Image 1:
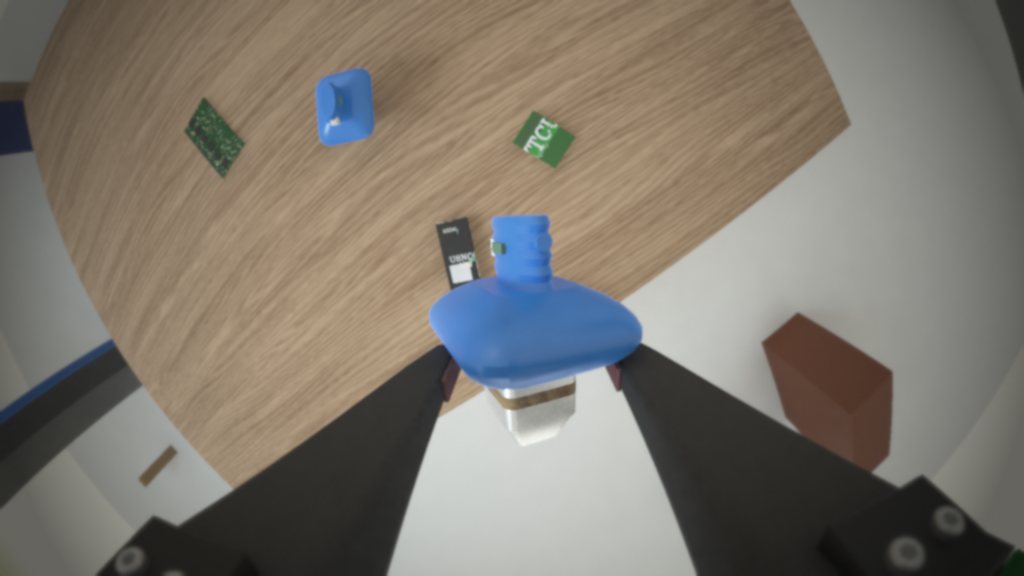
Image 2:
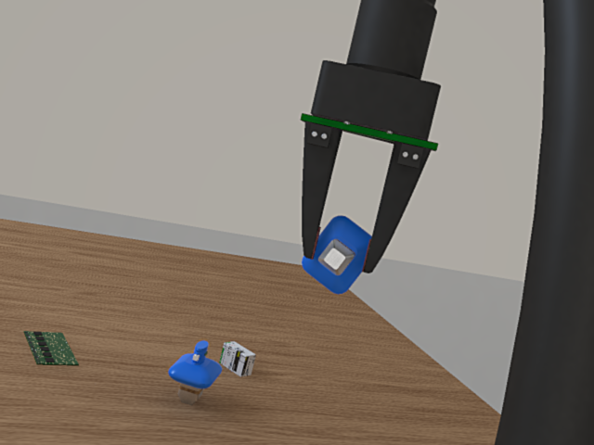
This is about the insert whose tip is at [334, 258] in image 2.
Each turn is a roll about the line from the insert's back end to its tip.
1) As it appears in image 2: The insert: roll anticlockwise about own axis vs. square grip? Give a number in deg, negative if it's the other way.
-24
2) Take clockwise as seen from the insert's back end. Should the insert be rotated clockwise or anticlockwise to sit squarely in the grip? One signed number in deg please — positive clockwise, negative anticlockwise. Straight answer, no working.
24
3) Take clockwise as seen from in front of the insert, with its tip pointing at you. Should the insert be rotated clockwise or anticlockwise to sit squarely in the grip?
Anticlockwise
